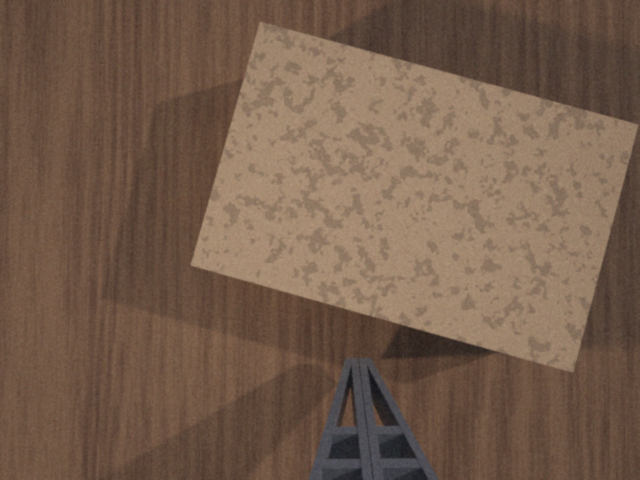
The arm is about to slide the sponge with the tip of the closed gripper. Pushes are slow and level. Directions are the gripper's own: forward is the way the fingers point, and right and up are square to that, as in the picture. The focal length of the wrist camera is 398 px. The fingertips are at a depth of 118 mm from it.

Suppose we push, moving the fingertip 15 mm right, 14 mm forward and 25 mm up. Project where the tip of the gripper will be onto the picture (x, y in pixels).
[407, 272]

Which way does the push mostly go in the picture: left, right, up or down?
up

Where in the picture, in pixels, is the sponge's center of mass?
[403, 201]

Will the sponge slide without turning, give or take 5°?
No.
